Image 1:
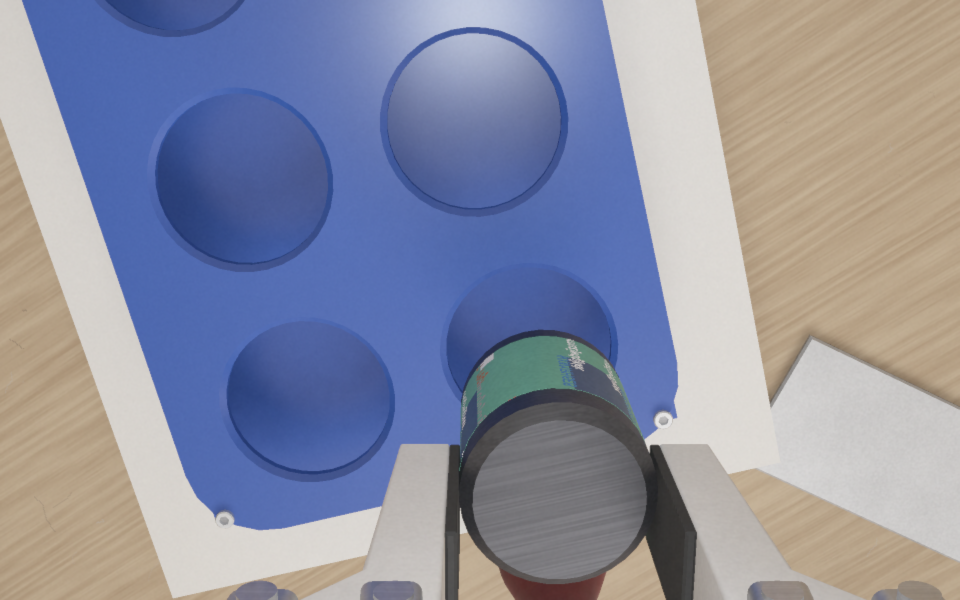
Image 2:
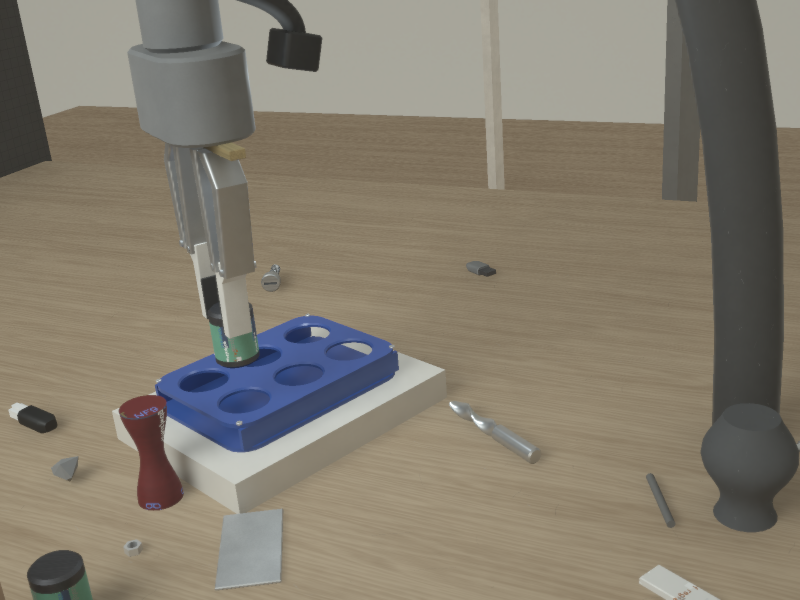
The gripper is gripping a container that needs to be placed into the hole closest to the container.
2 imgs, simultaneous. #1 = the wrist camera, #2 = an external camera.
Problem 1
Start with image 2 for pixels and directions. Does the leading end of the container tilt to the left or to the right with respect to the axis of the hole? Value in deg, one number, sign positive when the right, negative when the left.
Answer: 0
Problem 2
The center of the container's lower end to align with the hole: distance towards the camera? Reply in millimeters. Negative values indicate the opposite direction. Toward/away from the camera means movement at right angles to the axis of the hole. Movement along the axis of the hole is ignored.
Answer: -0.7
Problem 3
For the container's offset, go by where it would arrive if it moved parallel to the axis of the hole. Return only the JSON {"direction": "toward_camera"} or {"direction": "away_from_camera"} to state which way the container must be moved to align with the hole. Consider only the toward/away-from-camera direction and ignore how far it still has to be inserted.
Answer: {"direction": "away_from_camera"}
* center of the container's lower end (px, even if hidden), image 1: (541, 403)
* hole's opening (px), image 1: (529, 349)
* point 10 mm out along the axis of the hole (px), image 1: (531, 365)
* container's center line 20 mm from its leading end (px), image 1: (550, 448)
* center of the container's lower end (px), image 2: (238, 359)
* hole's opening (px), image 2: (244, 399)
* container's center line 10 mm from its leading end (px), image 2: (236, 346)
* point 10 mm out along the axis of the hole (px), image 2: (242, 386)
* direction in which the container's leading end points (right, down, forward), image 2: [0.08, 0.91, 0.40]
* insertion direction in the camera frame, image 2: [0.08, 0.92, 0.39]
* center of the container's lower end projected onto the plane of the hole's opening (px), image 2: (244, 400)
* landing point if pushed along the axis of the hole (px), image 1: (532, 350)
